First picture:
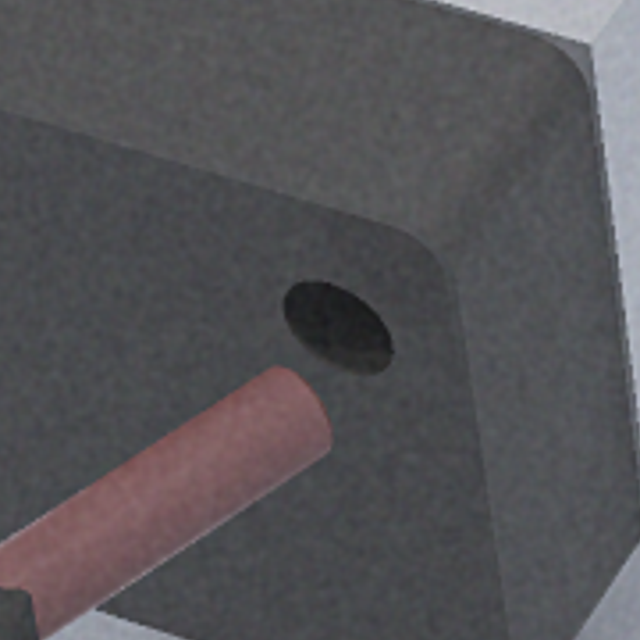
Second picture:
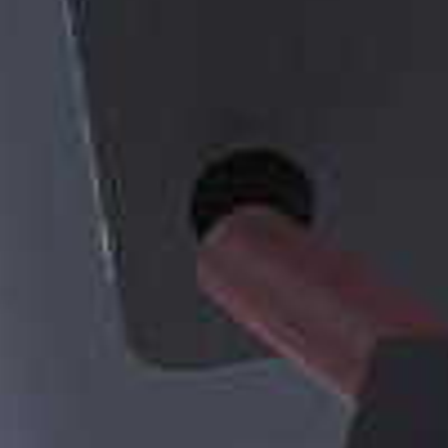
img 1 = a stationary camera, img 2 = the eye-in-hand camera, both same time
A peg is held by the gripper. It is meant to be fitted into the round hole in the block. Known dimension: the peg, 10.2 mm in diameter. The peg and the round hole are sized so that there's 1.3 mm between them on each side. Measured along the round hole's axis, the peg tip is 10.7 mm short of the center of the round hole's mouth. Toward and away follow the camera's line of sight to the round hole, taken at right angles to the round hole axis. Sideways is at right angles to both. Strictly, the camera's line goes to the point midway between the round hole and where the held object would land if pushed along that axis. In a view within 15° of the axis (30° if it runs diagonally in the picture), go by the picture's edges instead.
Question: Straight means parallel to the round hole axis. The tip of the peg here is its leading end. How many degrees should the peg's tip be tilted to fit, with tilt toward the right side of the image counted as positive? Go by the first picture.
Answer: -19°

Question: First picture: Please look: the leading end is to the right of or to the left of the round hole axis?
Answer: Right

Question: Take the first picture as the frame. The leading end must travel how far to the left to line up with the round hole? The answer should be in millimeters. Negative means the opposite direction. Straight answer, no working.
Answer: 1.9

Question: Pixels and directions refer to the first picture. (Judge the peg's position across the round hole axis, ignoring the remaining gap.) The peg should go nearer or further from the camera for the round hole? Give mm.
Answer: Further, 1.2 mm.
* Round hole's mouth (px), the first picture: [338, 328]
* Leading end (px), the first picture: [304, 407]
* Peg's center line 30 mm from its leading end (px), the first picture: [60, 567]
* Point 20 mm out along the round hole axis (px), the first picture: [237, 464]
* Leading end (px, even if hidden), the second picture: [242, 254]
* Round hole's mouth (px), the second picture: [253, 207]
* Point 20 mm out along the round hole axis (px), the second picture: [279, 291]
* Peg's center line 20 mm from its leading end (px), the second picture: [351, 331]
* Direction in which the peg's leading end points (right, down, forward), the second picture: [-0.63, -0.31, 0.71]
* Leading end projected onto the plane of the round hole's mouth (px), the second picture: [230, 210]
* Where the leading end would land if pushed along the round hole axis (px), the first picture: [357, 334]

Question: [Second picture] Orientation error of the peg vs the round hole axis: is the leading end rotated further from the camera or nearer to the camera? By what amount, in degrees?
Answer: Nearer, 4°

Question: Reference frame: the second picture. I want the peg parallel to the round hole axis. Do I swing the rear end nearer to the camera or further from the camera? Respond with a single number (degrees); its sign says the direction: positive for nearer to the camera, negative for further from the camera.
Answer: 4
